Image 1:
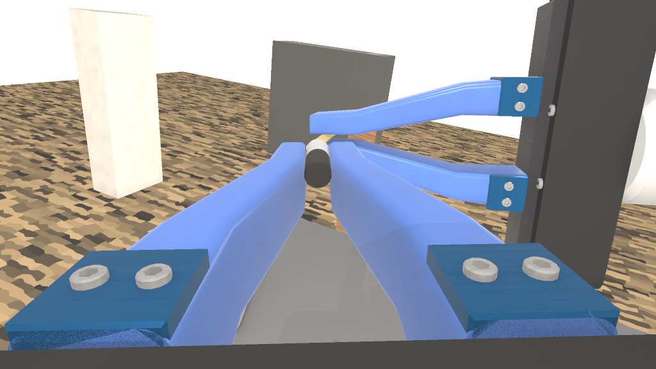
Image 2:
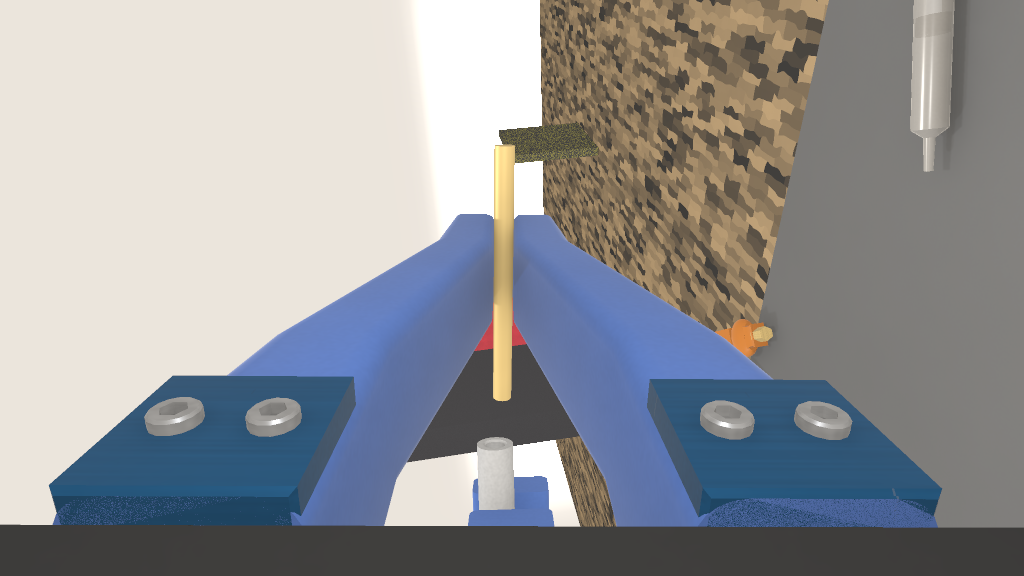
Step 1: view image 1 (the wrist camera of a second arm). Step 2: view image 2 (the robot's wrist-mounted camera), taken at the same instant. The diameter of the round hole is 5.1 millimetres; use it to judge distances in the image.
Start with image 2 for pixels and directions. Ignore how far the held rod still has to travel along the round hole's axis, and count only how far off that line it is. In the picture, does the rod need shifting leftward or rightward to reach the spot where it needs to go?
It needs shifting leftward.
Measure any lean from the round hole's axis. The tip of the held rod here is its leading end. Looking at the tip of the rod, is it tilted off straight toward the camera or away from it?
Away
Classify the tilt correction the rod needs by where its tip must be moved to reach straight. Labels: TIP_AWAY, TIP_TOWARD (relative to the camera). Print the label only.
TIP_TOWARD
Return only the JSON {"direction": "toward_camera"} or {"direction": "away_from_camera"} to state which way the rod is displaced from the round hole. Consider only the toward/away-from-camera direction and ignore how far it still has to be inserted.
{"direction": "away_from_camera"}
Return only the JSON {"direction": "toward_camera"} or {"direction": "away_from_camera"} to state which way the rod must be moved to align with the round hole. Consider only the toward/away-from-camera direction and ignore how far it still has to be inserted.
{"direction": "toward_camera"}
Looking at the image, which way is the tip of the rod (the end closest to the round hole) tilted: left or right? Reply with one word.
left
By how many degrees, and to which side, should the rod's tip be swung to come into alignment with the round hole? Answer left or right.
2 degrees, right
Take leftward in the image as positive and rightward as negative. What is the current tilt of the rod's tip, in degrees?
2°
